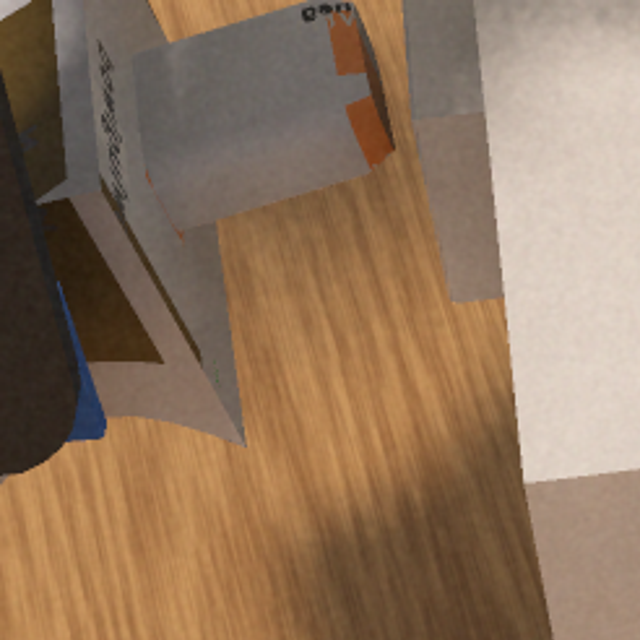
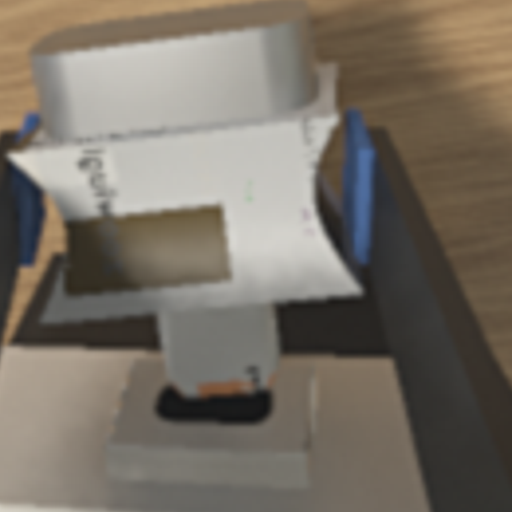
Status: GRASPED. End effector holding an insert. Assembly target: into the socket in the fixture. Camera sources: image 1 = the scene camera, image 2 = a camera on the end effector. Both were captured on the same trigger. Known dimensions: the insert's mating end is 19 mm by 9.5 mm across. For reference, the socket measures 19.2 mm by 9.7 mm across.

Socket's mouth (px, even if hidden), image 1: (419, 85)
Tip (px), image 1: (373, 75)
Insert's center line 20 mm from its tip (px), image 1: (169, 138)
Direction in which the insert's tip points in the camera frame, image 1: [0.96, -0.29, 0.01]
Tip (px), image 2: (226, 381)
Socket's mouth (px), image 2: (214, 402)
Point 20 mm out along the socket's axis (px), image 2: (206, 303)
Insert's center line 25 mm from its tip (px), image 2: (204, 243)
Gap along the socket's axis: 4.2 mm
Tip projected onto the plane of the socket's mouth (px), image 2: (228, 402)
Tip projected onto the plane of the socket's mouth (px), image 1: (419, 70)

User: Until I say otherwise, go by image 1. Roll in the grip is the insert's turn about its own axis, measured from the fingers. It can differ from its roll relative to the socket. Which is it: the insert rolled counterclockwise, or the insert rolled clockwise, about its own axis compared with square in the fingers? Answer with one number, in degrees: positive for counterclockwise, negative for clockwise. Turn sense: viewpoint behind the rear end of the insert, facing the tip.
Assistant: -6

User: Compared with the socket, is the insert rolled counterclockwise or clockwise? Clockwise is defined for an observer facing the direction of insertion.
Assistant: Counterclockwise

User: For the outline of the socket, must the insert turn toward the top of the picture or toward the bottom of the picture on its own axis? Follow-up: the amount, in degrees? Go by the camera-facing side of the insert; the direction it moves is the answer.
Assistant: 4° down

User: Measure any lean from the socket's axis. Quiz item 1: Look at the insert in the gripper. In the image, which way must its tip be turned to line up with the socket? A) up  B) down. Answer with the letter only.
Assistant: B

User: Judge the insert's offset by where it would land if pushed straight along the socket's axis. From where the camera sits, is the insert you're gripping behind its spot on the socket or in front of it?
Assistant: Behind

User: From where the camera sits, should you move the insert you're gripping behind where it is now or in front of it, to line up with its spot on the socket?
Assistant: In front

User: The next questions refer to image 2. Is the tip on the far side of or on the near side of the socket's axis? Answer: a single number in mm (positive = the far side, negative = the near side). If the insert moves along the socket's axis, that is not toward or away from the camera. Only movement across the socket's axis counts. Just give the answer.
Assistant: -0.1

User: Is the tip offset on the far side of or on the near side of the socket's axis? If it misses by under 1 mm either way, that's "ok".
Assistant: ok
